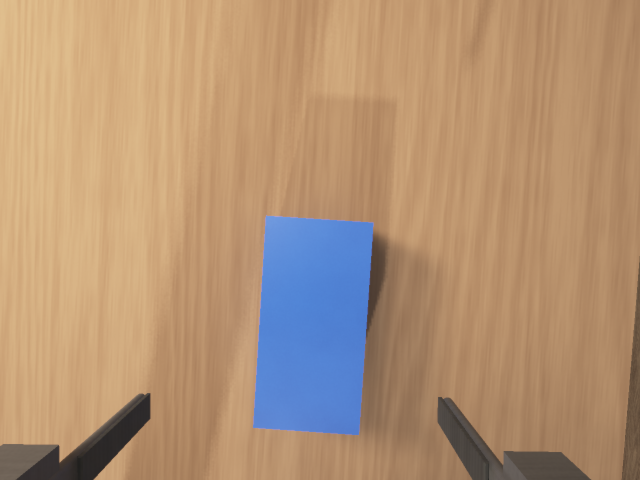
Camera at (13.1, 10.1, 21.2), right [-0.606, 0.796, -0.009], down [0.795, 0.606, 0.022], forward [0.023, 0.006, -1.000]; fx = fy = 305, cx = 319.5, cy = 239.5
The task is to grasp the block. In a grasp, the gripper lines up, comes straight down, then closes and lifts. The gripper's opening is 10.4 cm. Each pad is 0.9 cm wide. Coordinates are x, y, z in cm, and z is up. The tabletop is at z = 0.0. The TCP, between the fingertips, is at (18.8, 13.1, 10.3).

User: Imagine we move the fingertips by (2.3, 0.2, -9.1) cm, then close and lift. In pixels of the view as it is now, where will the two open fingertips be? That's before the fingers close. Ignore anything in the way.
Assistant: (210, 357) and (367, 359)

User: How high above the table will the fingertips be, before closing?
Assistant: 1.2 cm

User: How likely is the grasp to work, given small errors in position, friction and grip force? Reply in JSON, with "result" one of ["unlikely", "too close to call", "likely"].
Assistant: {"result": "likely"}
